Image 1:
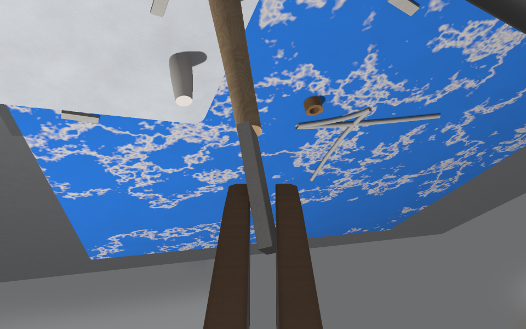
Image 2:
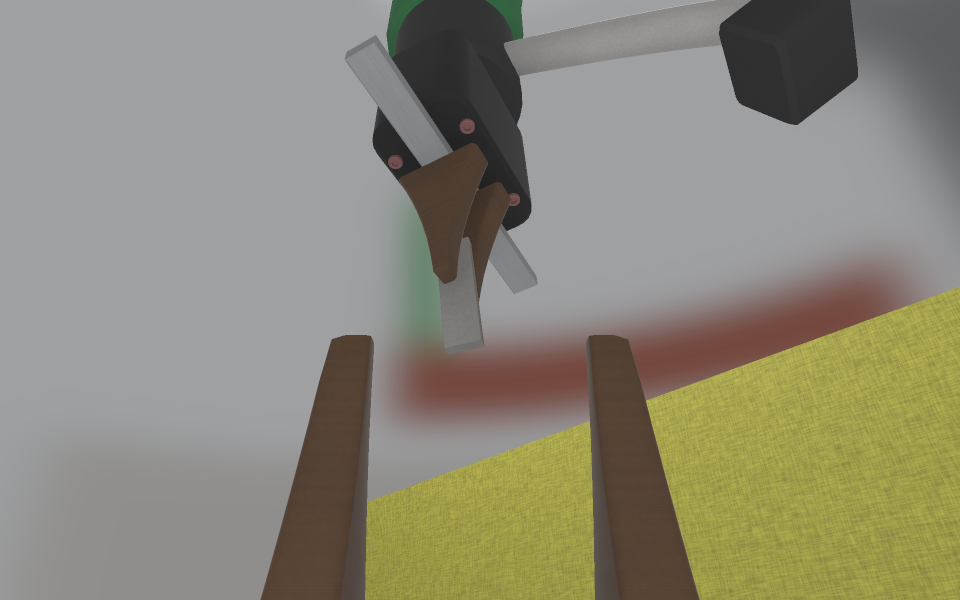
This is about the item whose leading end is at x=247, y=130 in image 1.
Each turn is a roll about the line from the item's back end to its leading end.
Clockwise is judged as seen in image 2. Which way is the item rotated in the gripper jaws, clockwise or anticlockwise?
clockwise

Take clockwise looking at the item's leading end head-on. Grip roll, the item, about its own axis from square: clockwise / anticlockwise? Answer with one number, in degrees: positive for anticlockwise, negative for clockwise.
-13.6

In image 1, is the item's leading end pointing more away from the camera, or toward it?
away

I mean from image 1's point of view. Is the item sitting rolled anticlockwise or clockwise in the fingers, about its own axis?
anticlockwise
